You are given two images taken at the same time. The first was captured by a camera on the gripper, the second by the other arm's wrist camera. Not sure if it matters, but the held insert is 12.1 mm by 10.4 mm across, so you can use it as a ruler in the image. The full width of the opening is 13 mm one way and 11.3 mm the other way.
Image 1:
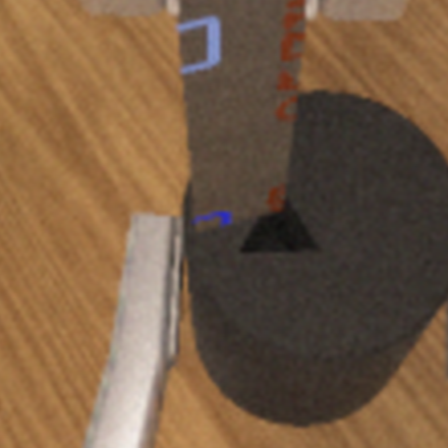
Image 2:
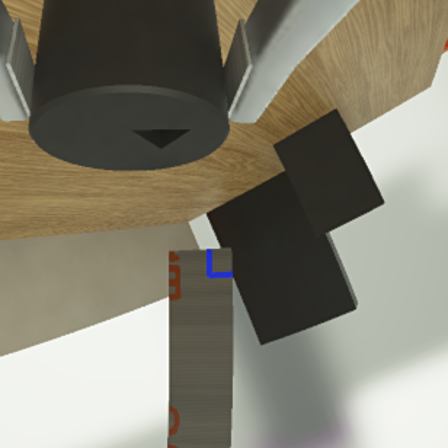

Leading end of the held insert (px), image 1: (232, 197)
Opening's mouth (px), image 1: (279, 228)
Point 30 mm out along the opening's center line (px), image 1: (289, 156)
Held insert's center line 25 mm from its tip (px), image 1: (232, 121)
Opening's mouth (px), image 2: (161, 136)
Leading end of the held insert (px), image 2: (202, 251)
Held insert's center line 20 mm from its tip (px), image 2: (203, 354)
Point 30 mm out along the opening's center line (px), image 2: (163, 273)
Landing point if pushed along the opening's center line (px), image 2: (197, 128)
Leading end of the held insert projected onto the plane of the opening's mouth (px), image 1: (231, 255)
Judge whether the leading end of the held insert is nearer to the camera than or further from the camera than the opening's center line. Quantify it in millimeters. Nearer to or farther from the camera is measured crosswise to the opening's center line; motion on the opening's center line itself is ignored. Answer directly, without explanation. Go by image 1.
5 mm nearer
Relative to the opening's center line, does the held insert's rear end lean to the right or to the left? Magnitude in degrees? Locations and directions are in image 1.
0°
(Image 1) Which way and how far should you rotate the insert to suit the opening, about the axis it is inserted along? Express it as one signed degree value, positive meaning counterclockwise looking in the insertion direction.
-15°
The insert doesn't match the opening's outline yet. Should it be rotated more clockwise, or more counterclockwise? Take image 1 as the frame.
It should be rotated more clockwise.
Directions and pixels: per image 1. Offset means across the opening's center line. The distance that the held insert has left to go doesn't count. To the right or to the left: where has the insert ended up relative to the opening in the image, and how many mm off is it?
To the left, 7 mm
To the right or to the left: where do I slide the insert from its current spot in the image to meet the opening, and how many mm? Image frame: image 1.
To the right, 7 mm
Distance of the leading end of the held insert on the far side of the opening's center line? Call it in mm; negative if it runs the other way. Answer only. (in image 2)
-4
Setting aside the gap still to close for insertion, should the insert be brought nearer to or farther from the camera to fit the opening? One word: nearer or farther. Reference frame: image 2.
farther
